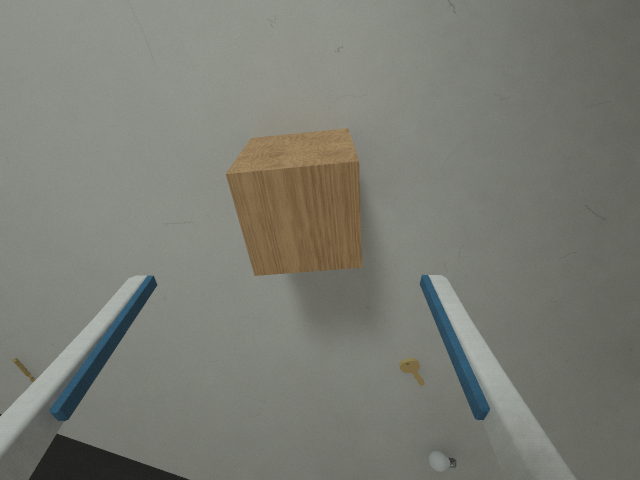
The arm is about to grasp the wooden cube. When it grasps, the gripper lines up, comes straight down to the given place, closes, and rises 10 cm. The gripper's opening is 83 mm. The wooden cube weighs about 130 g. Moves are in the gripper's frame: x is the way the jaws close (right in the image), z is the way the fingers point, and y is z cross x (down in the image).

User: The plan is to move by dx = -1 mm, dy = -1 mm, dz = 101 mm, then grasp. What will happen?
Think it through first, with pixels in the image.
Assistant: Open fingertips: [231, 164] and [371, 164]
Their height above the table: 17 mm
Way in: clear.
The fingers overlap it by 43 mm from their tips.
Width at the pads: 60 mm
Once gripped, the pads press on it about 5° from head-on.
Weight: about 130 g
Center of mass: [303, 199], 16 mm horizontally from the middle of where it's gripped
The pads can hold that.
Answer: It's held firmly, and lifts cleanly.

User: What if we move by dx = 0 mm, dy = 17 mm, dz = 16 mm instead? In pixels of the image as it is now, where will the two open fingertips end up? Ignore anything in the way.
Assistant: [187, 286] and [401, 285]

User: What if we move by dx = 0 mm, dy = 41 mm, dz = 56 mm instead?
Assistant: [225, 269] and [378, 269]

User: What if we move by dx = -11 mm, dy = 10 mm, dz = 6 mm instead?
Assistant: [140, 290] and [378, 289]

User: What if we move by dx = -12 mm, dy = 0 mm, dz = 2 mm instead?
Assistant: [121, 275] and [380, 274]

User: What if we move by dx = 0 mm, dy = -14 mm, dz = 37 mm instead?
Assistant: [188, 190] and [400, 189]

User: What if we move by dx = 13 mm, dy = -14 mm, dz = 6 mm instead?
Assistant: [193, 230] and [466, 230]

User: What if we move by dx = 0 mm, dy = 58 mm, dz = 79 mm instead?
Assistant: [239, 267] and [369, 267]

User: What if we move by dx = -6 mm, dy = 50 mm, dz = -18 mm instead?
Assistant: [159, 420] and [391, 420]
